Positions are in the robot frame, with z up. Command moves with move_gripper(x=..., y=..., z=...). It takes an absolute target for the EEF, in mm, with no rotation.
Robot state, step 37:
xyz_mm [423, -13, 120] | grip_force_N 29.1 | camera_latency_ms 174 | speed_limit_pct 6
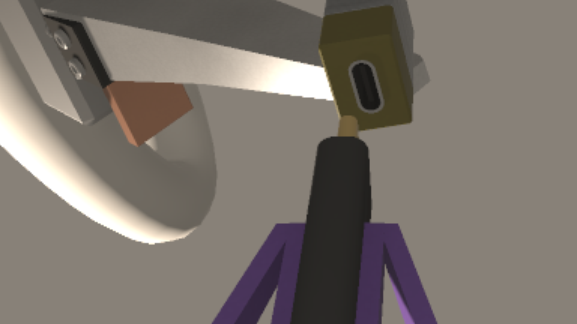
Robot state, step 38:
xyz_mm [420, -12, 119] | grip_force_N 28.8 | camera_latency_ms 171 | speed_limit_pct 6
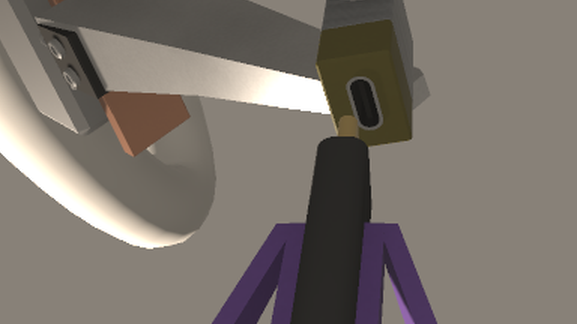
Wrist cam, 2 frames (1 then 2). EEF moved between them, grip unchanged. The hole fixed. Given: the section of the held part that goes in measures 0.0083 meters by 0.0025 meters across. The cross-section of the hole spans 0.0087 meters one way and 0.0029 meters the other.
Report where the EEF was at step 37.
[423, -13, 120]
